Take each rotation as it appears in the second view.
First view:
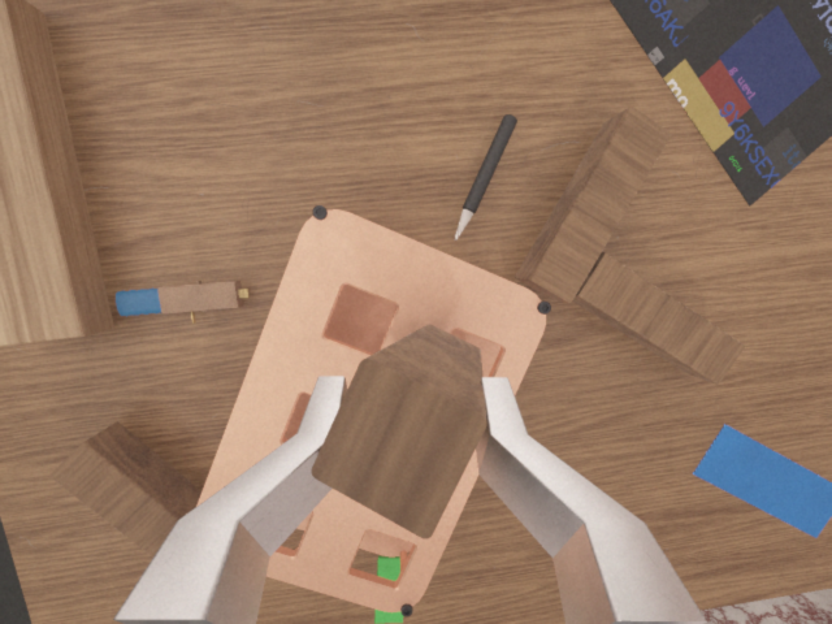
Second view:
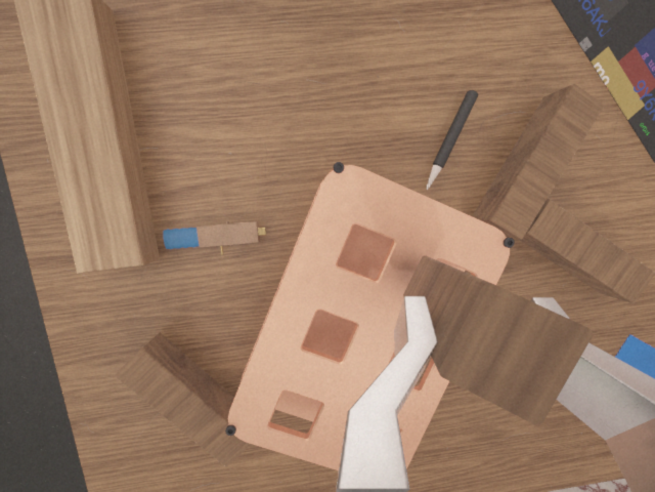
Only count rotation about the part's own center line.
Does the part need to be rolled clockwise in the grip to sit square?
no
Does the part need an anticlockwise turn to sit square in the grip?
yes
